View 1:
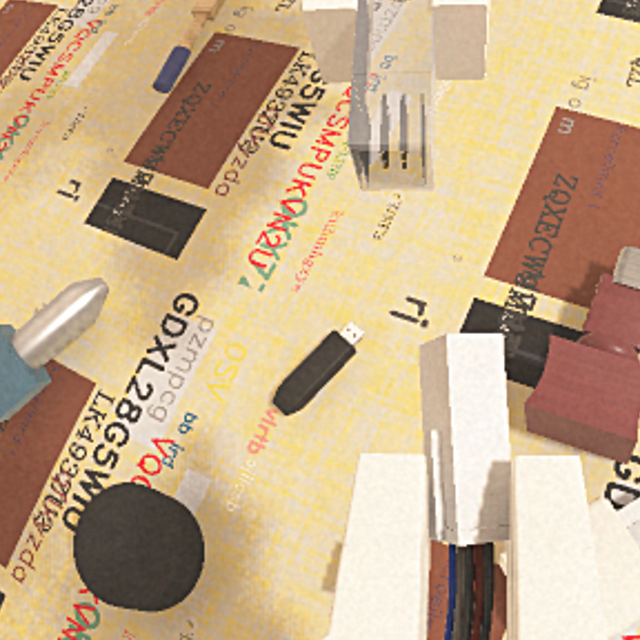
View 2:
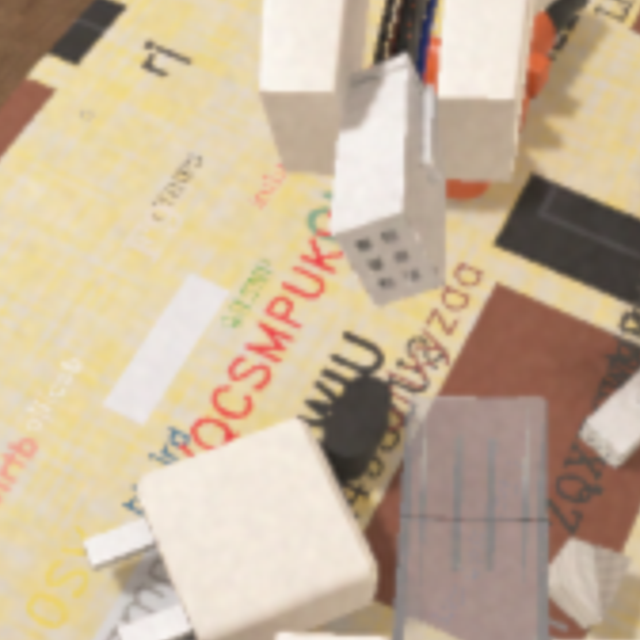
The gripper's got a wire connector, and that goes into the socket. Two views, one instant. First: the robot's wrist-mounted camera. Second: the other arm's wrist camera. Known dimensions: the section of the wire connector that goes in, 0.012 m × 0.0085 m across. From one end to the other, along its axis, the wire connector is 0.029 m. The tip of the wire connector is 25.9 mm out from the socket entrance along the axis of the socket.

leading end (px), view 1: (458, 338)
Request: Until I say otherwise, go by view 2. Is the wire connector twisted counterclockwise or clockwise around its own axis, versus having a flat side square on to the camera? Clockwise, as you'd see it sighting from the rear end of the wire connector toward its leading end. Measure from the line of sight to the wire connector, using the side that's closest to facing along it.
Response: clockwise
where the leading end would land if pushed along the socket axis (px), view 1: (457, 179)
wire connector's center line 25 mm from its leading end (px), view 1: (468, 508)
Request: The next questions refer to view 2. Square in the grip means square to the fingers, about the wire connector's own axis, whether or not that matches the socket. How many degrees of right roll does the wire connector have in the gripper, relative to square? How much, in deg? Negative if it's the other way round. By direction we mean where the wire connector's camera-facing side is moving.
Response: -23
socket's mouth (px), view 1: (393, 170)
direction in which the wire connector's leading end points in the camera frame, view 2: [0.02, 0.66, -0.75]
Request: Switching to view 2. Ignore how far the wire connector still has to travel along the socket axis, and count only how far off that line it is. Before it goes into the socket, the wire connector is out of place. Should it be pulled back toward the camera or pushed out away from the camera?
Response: Pulled back
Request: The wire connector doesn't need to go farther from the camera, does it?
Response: No, it doesn't.
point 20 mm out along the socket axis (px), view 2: (479, 282)
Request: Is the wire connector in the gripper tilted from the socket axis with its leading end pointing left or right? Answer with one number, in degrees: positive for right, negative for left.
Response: 2
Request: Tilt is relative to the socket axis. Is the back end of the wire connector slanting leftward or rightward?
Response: It slants leftward.
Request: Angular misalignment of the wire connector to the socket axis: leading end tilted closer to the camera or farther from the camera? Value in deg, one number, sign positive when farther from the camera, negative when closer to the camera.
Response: -7
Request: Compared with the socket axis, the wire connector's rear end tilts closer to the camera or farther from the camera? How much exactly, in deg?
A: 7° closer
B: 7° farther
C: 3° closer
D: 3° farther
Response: B
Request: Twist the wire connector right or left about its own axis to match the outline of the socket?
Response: right
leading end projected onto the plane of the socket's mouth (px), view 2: (372, 462)
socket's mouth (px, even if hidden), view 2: (475, 444)
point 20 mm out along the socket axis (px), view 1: (390, 294)
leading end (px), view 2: (388, 260)
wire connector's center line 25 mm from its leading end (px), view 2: (394, 127)
